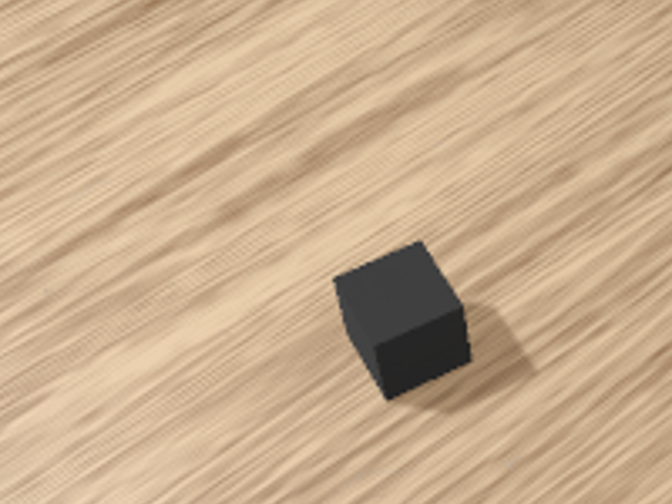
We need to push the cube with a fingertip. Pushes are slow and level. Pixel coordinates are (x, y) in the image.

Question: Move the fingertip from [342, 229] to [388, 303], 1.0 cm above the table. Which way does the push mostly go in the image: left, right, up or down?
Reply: down

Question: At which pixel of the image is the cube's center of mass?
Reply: [403, 320]

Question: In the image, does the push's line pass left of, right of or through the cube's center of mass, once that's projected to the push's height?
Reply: Through it

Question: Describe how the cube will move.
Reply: It slides along with almost no turn.
